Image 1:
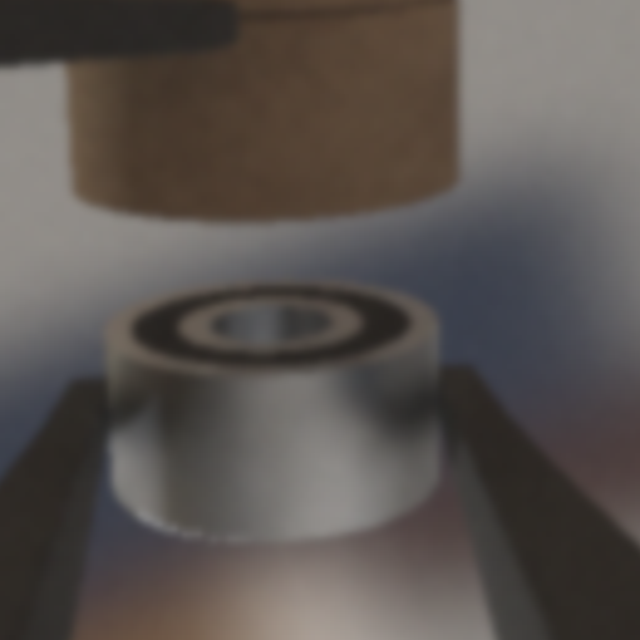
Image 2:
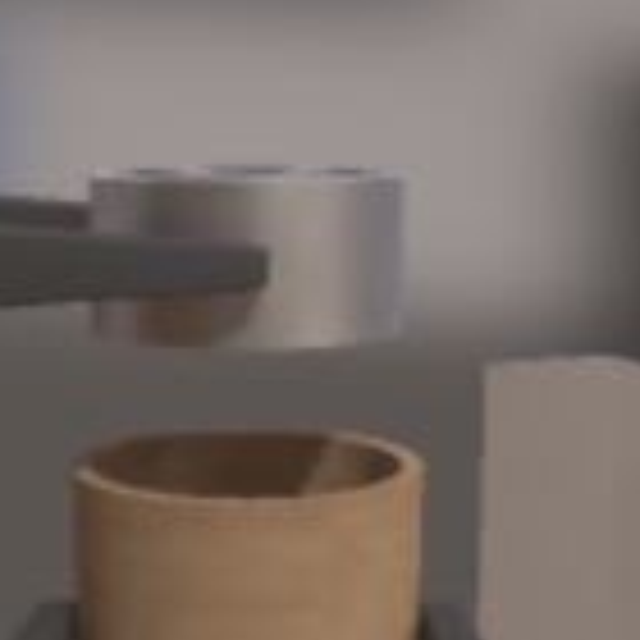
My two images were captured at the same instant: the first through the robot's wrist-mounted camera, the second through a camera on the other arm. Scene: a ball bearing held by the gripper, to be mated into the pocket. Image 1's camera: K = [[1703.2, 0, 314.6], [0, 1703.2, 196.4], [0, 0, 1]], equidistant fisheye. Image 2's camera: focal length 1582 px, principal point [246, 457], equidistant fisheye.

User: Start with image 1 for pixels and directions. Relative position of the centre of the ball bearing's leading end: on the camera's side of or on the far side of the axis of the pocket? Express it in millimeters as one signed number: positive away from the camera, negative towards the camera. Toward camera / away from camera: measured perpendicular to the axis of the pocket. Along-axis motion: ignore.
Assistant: 0
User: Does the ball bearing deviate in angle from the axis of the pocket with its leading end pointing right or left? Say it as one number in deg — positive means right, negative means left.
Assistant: 0
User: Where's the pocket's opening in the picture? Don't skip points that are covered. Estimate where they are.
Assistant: [265, 178]
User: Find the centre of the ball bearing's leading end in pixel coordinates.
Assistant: [270, 323]
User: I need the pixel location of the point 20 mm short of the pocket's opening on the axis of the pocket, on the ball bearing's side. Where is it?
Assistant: [272, 378]
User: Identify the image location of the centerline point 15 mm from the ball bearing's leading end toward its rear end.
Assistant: [275, 467]
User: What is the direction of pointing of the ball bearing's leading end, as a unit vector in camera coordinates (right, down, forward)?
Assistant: [-0.03, -0.98, -0.22]
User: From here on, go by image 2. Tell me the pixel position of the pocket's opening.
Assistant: [246, 462]
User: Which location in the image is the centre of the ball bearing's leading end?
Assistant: [246, 326]
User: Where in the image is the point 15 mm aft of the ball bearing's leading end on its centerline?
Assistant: [246, 182]
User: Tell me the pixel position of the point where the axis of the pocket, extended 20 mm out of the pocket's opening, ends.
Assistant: [246, 273]
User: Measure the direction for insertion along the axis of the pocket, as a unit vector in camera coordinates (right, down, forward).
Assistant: [0.00, 0.98, 0.21]
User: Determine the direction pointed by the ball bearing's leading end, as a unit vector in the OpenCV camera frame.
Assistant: [0.00, 0.98, 0.21]
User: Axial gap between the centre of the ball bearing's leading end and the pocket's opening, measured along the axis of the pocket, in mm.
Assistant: 14 mm
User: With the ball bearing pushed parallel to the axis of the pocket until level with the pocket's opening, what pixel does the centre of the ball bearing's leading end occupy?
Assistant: [246, 462]
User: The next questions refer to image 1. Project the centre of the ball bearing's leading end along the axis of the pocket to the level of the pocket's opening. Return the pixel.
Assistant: [265, 178]
